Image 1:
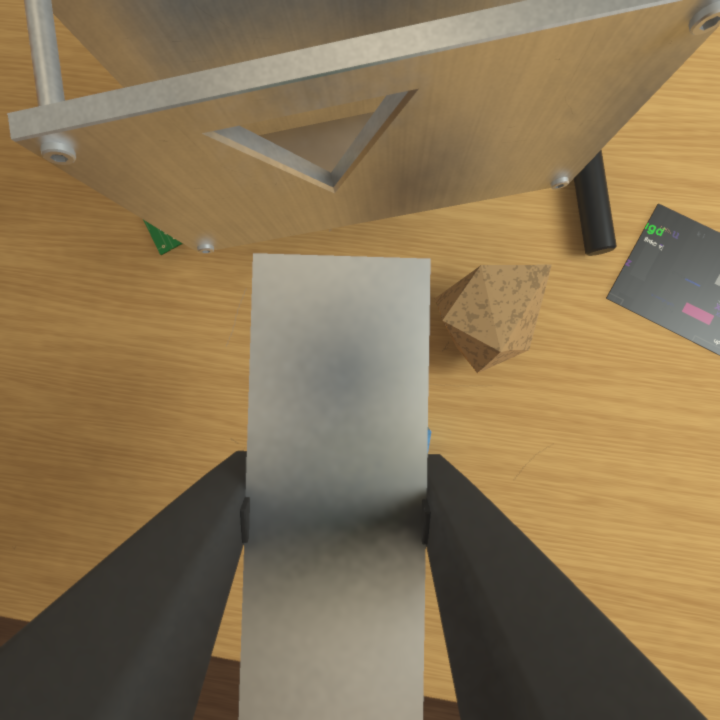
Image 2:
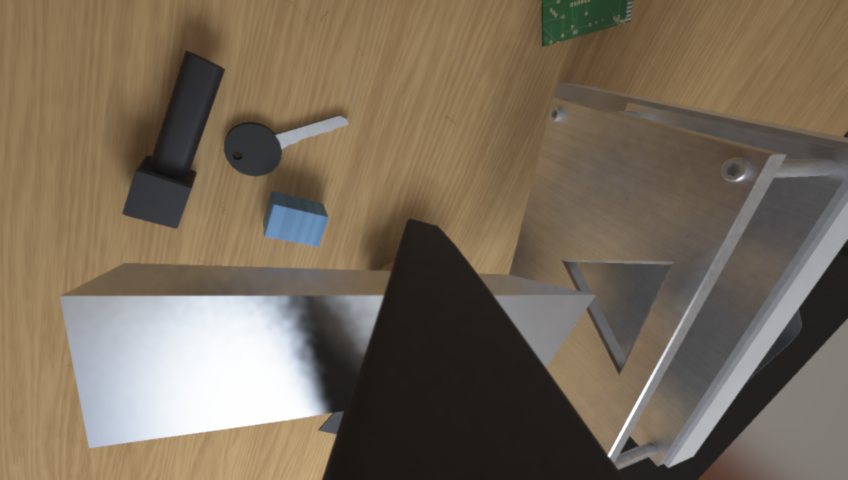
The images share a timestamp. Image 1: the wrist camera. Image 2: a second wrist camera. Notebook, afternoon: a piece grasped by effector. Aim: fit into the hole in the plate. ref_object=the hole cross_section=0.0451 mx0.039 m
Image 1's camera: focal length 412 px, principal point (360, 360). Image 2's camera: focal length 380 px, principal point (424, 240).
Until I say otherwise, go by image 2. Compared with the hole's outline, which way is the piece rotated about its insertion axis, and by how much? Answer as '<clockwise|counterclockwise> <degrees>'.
clockwise 6.1
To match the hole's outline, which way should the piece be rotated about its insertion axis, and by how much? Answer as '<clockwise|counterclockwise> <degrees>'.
counterclockwise 6.1
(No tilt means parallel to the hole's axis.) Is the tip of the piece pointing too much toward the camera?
No
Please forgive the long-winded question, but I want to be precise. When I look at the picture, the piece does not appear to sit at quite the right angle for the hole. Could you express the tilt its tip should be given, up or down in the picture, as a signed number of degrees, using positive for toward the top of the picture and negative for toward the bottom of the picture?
+6.7°
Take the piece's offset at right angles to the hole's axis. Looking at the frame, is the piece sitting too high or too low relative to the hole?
Too low
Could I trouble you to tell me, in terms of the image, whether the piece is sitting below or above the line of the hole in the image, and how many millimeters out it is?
Below, 1.4 mm
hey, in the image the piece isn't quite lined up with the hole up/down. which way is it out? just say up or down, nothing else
down
